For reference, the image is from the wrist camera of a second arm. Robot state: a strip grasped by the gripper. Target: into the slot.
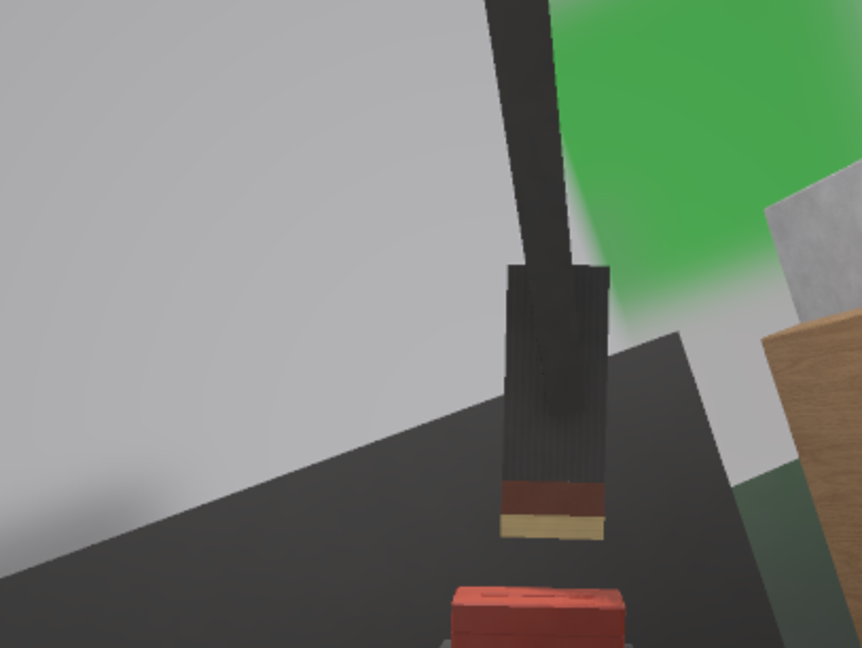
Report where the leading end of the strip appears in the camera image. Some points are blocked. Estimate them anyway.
[551, 537]
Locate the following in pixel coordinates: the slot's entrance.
[538, 595]
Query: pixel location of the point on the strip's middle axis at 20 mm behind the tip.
[554, 425]
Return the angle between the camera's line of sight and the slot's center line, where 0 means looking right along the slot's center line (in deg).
75 degrees
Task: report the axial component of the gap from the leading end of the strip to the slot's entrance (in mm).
8 mm
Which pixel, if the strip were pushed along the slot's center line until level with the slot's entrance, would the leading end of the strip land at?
[551, 584]
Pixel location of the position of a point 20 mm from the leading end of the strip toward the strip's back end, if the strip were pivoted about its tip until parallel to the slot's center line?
[553, 425]
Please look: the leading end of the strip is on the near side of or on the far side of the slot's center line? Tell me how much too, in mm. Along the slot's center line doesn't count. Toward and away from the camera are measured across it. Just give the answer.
far side, 8 mm
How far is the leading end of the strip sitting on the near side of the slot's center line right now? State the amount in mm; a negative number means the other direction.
-8
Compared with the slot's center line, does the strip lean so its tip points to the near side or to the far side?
near side
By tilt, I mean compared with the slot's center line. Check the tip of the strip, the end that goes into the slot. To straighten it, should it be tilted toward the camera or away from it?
Away from it
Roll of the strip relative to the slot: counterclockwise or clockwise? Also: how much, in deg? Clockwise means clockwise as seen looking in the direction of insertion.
clockwise, 2 degrees
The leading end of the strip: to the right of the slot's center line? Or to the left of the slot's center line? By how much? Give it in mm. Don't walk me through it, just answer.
right, 2 mm
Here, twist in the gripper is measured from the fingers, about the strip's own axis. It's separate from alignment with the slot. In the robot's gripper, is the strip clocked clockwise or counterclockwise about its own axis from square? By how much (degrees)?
clockwise, 2 degrees
